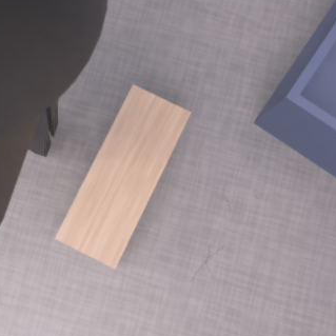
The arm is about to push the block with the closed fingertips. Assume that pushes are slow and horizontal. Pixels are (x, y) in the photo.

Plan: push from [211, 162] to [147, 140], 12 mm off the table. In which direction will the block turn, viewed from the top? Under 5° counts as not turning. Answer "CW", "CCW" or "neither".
CCW
